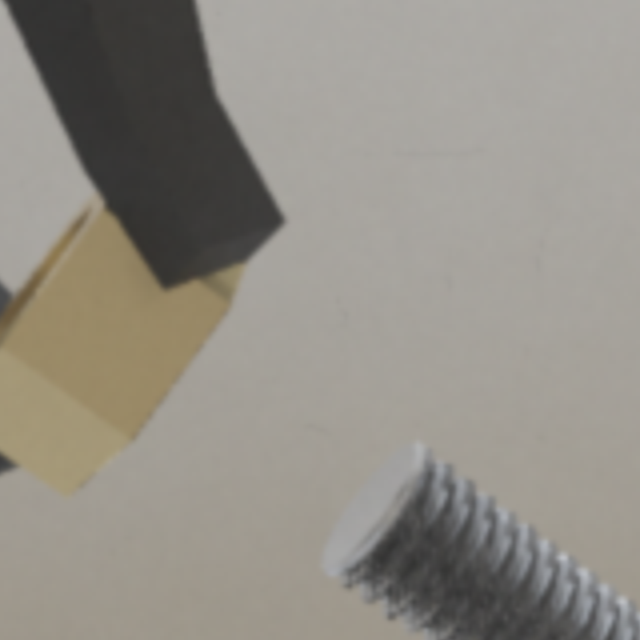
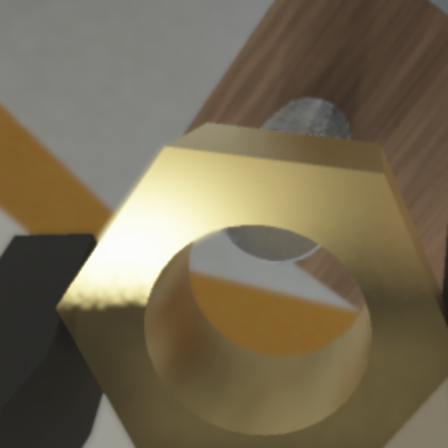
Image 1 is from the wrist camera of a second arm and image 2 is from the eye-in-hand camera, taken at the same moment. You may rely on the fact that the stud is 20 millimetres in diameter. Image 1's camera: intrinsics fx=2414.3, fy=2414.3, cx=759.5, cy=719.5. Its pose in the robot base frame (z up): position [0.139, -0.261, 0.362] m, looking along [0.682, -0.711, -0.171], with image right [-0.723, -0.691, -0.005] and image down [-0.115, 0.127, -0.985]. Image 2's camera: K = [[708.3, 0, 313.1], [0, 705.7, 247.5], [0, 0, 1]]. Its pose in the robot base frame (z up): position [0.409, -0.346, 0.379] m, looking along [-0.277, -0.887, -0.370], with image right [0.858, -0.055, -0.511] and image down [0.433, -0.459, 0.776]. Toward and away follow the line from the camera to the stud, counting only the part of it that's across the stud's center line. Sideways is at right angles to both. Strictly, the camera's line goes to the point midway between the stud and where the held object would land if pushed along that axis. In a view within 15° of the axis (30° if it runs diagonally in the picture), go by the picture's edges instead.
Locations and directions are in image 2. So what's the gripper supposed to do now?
Move the grasped hex nut 4.1 mm to the left. Then guide it straight on.
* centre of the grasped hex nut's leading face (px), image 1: [162, 370]
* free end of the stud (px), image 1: [368, 505]
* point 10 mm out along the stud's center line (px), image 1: [300, 455]
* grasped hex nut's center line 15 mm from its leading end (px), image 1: [52, 289]
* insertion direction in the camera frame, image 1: [0.74, 0.55, 0.39]
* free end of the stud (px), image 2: [274, 204]
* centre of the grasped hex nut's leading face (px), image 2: [279, 273]
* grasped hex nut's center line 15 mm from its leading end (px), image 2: [260, 326]
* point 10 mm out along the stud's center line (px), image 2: [265, 221]
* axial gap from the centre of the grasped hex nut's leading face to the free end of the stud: 28.0 mm
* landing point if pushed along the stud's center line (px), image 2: [301, 213]
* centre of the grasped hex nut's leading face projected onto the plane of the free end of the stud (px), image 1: [355, 511]
